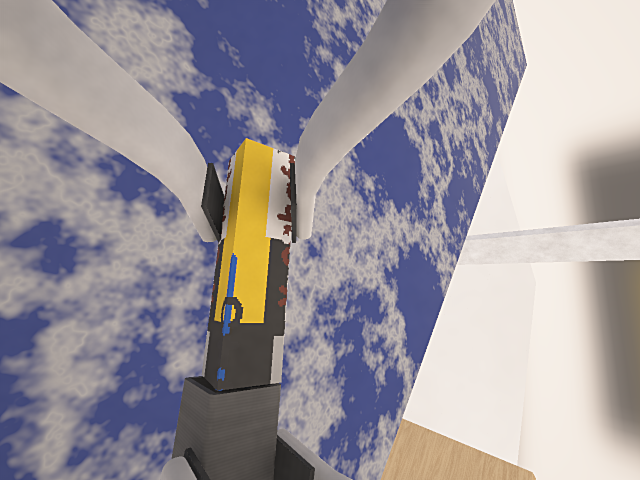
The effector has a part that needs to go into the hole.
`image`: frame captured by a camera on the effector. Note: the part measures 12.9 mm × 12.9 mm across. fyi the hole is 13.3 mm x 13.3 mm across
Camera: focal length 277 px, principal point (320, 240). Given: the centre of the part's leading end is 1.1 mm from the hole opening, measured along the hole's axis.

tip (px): (240, 378)
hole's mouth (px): (232, 381)
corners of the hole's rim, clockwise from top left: (190, 378), (245, 372), (275, 384), (215, 392)
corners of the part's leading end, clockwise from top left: (201, 374), (257, 369), (281, 382), (217, 390)
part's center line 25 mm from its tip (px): (251, 261)
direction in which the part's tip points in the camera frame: [-0.04, 0.97, -0.23]
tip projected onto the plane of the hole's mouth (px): (239, 383)
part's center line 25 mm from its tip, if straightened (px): (253, 262)

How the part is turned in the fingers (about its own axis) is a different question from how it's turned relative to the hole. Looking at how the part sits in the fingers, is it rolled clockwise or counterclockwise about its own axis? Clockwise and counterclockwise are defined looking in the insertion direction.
counterclockwise

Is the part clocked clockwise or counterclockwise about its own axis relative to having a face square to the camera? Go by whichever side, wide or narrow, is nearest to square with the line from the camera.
counterclockwise

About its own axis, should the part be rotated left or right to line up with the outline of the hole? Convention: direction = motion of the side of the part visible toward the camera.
right

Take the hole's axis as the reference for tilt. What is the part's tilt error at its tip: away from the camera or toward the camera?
The tip is off by 2° away from the camera.

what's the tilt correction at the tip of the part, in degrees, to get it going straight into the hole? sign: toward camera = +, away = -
+2°

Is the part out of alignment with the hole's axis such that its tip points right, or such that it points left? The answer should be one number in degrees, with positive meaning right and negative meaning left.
1

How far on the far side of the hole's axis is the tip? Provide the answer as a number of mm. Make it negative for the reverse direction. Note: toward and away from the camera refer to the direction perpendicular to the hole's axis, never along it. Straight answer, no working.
-2.4

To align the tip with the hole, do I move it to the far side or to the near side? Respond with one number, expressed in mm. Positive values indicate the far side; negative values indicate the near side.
2.4

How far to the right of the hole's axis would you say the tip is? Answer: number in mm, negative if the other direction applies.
1.5

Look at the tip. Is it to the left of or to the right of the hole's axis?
right
